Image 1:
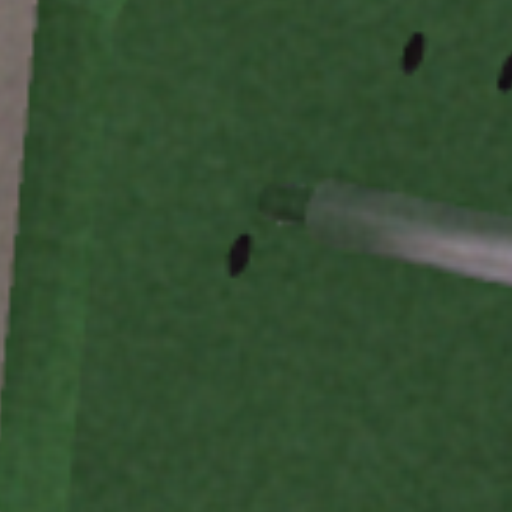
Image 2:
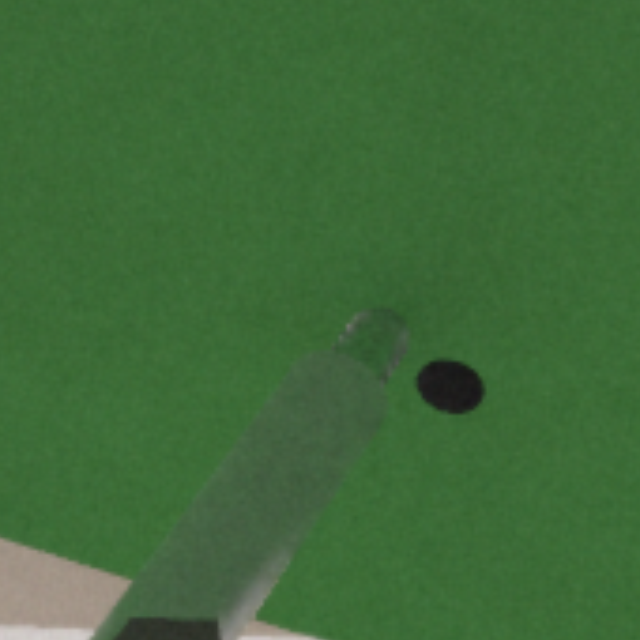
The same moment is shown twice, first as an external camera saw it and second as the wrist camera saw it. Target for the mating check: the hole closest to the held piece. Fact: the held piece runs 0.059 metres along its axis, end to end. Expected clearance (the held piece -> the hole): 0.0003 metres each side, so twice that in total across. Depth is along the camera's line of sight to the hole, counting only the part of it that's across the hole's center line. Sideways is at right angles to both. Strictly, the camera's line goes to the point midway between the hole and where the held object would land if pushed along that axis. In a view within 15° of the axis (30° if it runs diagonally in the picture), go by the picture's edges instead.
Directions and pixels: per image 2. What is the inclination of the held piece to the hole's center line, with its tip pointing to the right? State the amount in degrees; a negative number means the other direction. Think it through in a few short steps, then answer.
Tip at (386, 326)
20 mm back along its center line: (228, 549)
If it were straight, that would be at (294, 556)
The difference has a component of 64.8 px to the left
At about 20.1 px/mm, that's 64.8 / 20.1 = 3.2 mm
Its tail end leans asin(3.2 / 20) = 9° that way, so its tip points to the right
Final answer: 9

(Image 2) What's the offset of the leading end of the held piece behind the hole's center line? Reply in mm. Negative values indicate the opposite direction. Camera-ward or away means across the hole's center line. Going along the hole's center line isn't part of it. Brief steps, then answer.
Image 2: tip at (386, 326), hole at (450, 386)
Image 1: tip at (267, 199), hole at (239, 255)
Let g be the gap along the axis, d the offset away from image 2's camera, and s the offset to the right in image 2
s ≈ -4.7 mm
In image 2 it looks -2.1 mm out along the axis: 0.64 g + 0.77 d + 0.02 s = -2.1
In image 1 it looks 0.6 mm out along the axis: 0.89 g - 0.41 d + 0.22 s = 0.6
Solving: g = 0.5 mm, d = -3.0 mm
Final answer: -3.0

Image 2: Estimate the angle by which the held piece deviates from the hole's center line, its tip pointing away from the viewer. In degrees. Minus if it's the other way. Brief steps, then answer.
Tip at (386, 326)
20 mm back along its center line: (228, 549)
If it were straight, that would be at (294, 556)
The difference has a component of 19.6 px away from the viewer
At about 13.83 px/mm, that's 19.6 / 13.83 = 1.4 mm
Its tail end leans asin(1.4 / 20) = 4° that way, so its tip points toward the viewer
Final answer: -4

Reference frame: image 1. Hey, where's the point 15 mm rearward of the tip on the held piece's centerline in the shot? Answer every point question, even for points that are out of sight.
(404, 228)

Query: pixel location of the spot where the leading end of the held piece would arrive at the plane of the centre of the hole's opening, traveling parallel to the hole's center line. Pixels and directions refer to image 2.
(387, 322)

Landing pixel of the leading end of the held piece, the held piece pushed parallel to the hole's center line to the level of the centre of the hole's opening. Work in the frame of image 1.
(263, 197)
